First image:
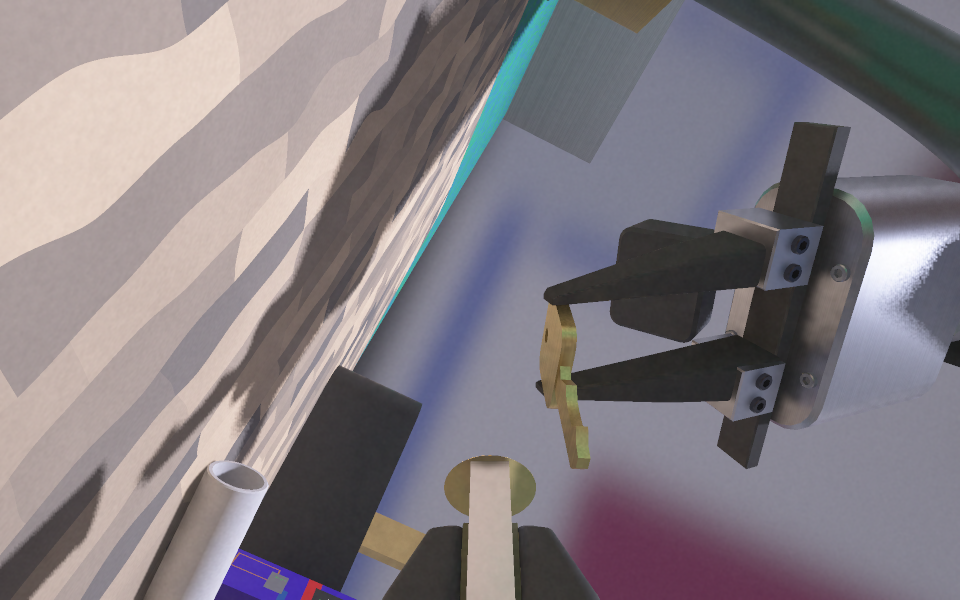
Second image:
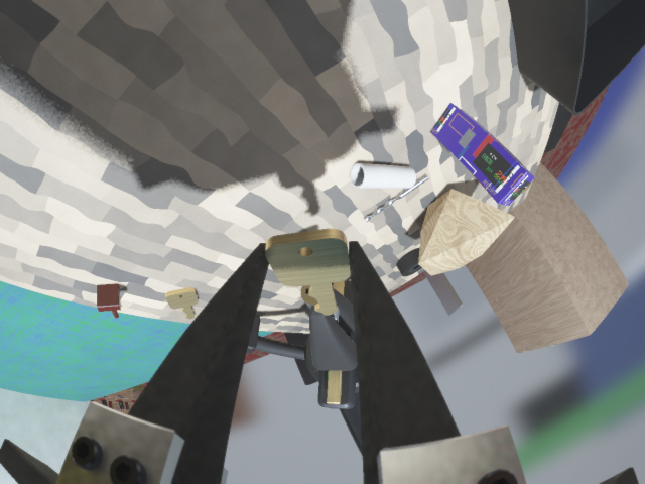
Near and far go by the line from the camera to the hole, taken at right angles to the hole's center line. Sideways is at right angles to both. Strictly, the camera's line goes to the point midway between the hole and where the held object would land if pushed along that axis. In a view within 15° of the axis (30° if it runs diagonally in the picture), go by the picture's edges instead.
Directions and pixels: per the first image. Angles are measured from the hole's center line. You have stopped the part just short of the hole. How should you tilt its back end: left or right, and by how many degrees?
Right, 2°
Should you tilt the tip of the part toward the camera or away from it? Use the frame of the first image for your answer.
away
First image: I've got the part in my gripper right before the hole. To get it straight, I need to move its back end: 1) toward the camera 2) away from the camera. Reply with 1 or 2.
1
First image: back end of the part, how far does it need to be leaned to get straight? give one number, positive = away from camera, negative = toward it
-2°
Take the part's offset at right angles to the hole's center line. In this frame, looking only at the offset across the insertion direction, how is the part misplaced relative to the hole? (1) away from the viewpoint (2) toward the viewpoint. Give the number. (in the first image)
1
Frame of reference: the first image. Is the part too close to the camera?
No.
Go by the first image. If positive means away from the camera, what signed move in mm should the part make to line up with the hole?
-12.2 mm
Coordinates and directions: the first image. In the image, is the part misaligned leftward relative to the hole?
No
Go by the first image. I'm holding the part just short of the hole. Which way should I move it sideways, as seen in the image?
Left.
